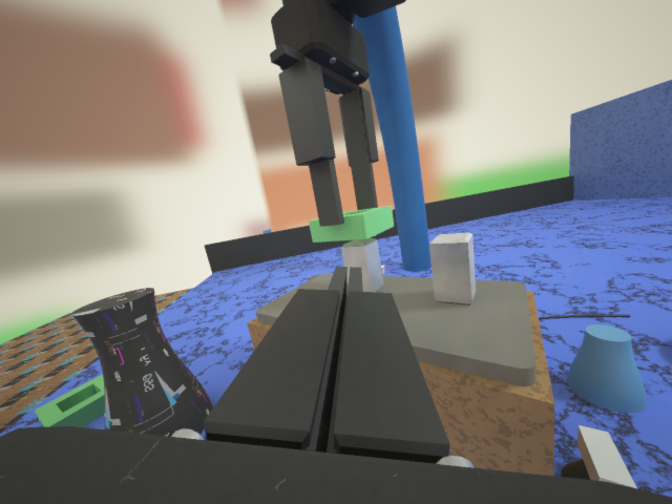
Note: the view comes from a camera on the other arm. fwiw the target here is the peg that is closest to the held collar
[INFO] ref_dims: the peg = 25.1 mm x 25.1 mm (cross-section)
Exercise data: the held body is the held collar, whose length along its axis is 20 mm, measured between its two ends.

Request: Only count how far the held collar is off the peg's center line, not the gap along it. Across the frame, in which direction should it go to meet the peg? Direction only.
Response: right
